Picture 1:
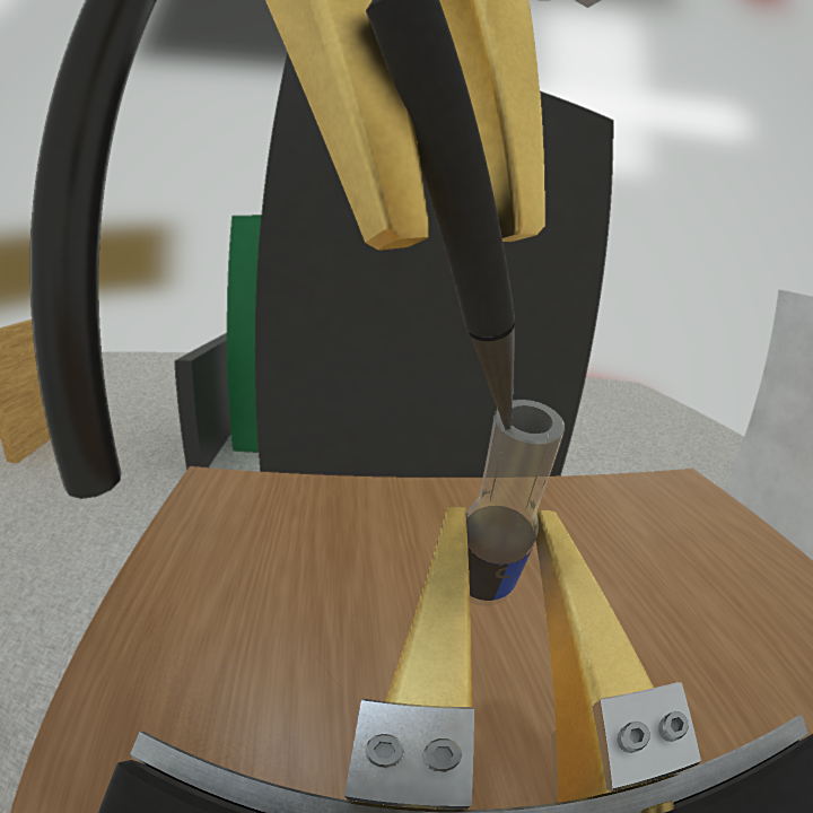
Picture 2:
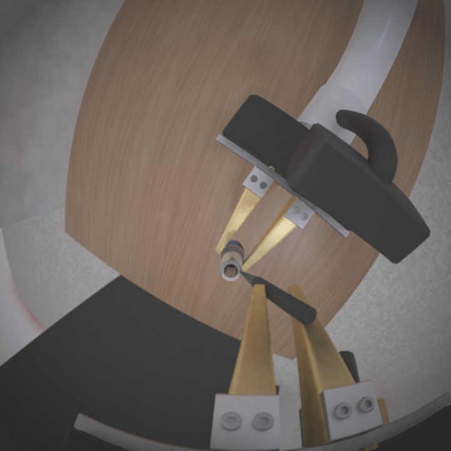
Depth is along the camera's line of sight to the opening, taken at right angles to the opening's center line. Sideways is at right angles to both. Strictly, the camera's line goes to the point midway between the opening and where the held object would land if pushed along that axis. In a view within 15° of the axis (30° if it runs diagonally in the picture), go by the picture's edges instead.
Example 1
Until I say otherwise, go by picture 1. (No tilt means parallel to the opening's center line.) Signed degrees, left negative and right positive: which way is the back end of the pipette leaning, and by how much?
-11°

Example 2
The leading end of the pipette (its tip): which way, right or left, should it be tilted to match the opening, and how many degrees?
Left, 11°

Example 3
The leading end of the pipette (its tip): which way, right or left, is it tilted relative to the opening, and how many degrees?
Right, 11°

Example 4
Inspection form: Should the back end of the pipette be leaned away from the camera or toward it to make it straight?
The back end should be leaned 18° away from the camera.

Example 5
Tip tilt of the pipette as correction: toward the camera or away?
As correction, the tip should be tilted 18° toward the camera.

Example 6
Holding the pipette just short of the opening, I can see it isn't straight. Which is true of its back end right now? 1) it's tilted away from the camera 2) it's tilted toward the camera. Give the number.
2

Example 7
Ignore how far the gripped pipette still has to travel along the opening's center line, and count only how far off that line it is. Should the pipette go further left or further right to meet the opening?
right

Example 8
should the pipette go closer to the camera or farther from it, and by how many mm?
farther from the camera, 4.9 mm

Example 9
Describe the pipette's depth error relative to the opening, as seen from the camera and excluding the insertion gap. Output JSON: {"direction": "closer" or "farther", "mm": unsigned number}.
{"direction": "closer", "mm": 4.9}

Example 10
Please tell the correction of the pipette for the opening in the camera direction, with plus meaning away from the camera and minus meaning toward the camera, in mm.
+4.9 mm
